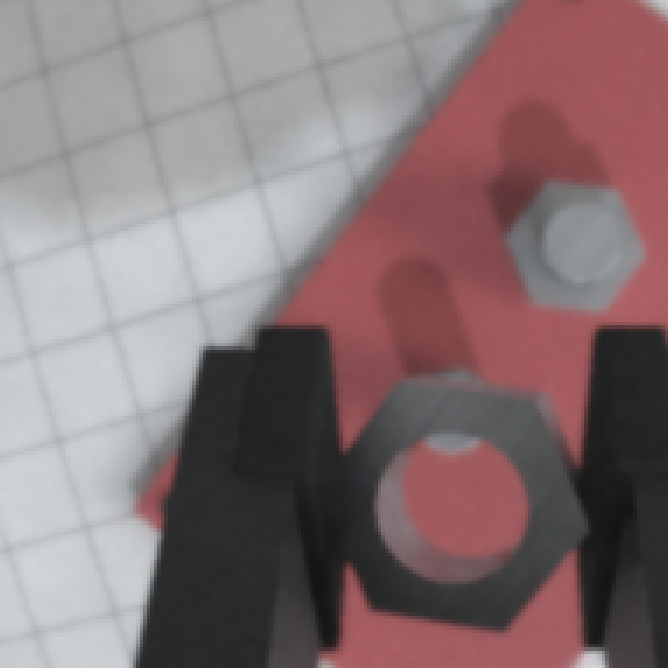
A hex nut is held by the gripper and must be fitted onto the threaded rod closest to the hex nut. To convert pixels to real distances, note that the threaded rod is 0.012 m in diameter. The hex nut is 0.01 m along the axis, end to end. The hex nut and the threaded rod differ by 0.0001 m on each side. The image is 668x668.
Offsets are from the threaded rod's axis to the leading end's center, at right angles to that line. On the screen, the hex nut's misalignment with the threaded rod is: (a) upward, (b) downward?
(b) downward
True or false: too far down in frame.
True
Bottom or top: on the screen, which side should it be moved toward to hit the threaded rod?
top
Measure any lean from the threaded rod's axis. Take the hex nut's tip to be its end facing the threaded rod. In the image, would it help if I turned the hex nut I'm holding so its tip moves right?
No
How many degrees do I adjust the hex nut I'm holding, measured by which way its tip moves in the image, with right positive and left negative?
-8.1°
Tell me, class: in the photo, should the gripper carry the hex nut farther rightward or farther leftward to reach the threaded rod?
It should carry it farther leftward.
